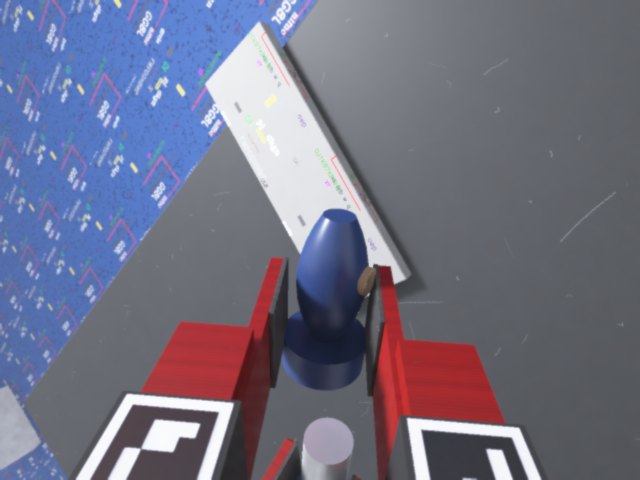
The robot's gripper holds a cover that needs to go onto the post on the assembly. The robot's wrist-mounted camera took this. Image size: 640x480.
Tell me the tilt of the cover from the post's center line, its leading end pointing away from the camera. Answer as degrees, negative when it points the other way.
-1
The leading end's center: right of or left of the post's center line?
left
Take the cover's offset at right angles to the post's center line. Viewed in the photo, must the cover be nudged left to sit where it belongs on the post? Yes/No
No
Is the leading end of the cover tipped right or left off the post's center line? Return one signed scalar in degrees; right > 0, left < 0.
-1
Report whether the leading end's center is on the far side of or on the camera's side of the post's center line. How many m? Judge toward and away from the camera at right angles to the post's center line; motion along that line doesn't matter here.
far side, 0.0036 m
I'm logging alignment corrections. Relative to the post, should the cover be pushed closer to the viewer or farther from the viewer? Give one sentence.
It should be pushed closer to the viewer.
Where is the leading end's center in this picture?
(322, 358)
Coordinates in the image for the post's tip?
(328, 439)
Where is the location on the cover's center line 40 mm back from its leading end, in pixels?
(338, 228)
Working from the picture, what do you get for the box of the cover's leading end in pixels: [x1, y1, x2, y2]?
[281, 330, 362, 391]
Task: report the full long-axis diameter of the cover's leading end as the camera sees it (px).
81 px
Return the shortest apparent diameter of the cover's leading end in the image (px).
60 px
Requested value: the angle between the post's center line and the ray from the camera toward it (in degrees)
34°
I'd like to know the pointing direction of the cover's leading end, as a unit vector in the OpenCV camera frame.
[-0.09, 0.88, 0.47]
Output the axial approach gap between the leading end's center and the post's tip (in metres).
0.0296 m
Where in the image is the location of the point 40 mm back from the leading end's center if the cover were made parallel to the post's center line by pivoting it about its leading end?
(334, 229)
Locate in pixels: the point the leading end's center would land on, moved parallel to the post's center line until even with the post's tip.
(315, 427)
